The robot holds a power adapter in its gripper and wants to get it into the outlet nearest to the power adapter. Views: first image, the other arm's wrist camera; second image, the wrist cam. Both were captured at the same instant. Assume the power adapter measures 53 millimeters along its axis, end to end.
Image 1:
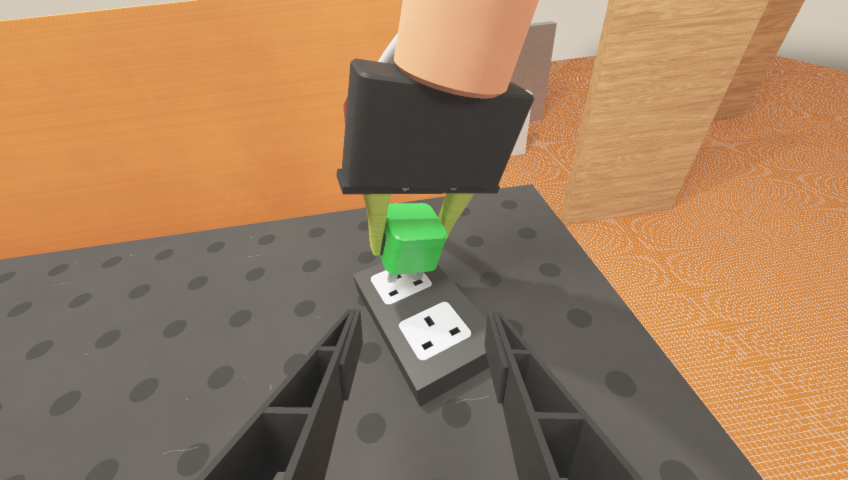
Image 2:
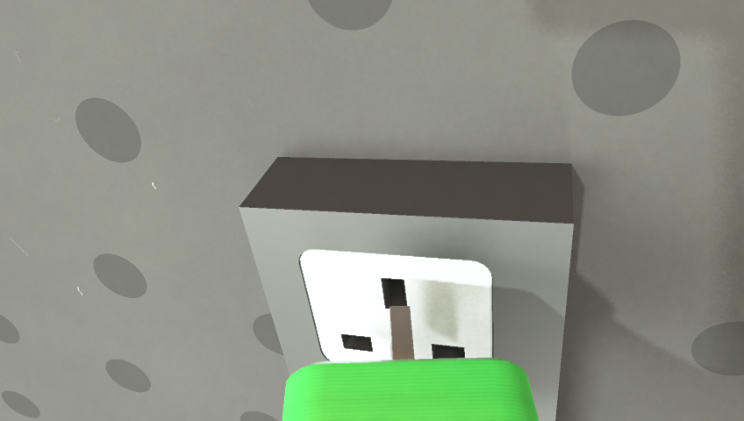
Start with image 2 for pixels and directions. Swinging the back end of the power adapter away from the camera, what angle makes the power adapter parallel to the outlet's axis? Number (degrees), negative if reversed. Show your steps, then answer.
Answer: Tip at (398, 339)
10 mm back along its center line: (401, 380)
If it were straight, that would be at (387, 376)
The difference has a component of 1.6 px away from the camera
At about 3.13 px/mm, that's 1.6 / 3.13 = 0.5 mm
Its back end leans asin(0.5 / 10) = 3° that way, so its tip points toward the camera
=> -3

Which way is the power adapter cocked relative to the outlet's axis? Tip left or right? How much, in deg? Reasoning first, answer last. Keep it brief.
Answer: Tip at (398, 339)
10 mm back along its center line: (401, 380)
If it were straight, that would be at (387, 376)
The difference has a component of 14.6 px right
At about 5.07 px/mm, that's 14.6 / 5.07 = 2.9 mm
Its back end leans asin(2.9 / 10) = 17° that way, so its tip points left
=> Left, 17 degrees

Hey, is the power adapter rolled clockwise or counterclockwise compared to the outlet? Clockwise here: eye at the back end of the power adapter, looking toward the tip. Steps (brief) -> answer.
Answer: Across its tip, its midline runs from (331, 340) to (464, 337)
Matched to the outlet, that would run from (332, 345) to (465, 332)
So it's rolled about 8° clockwise
=> Clockwise

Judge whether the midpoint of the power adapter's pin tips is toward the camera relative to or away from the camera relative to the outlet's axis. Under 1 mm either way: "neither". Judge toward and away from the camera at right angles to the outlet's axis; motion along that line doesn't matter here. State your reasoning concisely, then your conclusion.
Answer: Image 2: tip at (398, 339), outlet at (397, 319)
Image 1: tip at (400, 271), outlet at (400, 280)
Let g be the gap along the axis, d the offset away from image 2's camera, and s the offset to the right in image 2
s ≈ 1.4 mm
In image 2 it looks 3.9 mm out along the axis: 0.74 g + 0.68 d = 3.9
In image 1 it looks 7.3 mm out along the axis: 0.71 g - 0.71 d + 0.02 s = 7.3
Solving: g = 7.7 mm, d = -2.6 mm
=> Toward

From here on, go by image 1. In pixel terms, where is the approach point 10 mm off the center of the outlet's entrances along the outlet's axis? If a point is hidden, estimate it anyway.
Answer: (399, 271)

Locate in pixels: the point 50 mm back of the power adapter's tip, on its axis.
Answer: (413, 222)

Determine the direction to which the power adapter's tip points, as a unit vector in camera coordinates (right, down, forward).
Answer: [-0.22, 0.75, 0.63]

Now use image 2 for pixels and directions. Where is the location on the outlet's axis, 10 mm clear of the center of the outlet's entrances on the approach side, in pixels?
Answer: (387, 352)

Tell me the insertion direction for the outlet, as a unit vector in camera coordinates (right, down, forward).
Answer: [0.25, -0.57, 0.78]

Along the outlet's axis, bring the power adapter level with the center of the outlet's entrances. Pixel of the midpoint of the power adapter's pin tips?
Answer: (405, 313)

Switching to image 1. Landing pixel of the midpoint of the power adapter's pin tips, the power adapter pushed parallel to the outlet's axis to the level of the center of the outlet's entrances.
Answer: (401, 278)
